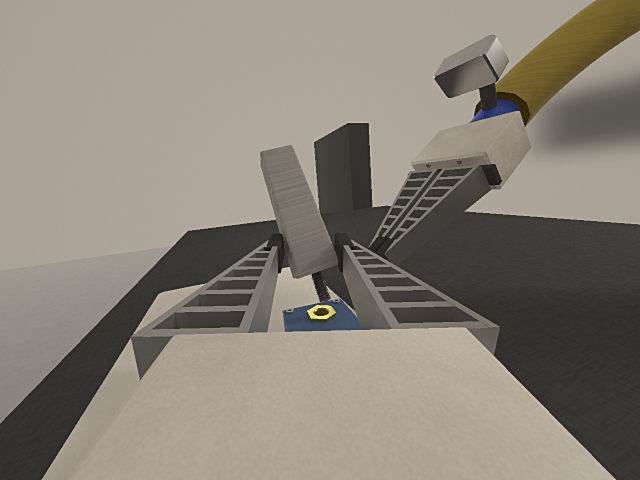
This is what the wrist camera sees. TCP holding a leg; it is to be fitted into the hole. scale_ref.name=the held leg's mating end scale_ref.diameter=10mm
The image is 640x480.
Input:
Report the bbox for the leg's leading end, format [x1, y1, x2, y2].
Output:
[319, 298, 331, 302]

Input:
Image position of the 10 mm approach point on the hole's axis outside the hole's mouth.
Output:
[320, 300]

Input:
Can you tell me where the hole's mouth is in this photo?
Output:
[321, 311]

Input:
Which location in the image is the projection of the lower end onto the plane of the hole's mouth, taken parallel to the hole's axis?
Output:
[326, 313]

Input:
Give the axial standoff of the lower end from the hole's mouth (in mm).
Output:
10.7

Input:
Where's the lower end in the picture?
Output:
[325, 300]

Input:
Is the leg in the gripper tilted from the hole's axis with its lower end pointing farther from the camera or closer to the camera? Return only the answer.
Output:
Closer

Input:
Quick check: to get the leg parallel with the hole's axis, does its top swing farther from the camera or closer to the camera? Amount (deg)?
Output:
16° closer

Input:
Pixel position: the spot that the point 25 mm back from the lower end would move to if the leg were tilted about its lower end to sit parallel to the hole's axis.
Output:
[322, 269]

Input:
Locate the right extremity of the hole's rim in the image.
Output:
[328, 311]

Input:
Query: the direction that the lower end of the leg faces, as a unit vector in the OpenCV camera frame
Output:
[0.33, 0.94, -0.13]

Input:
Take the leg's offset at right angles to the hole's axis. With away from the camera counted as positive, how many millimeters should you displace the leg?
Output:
3.0 mm

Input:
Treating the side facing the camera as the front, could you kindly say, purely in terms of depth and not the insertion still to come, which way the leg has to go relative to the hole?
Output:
Toward the back

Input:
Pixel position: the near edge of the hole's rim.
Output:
[321, 315]

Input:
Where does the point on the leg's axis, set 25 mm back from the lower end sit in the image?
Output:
[314, 269]

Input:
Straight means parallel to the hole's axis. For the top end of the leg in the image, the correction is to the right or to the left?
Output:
right
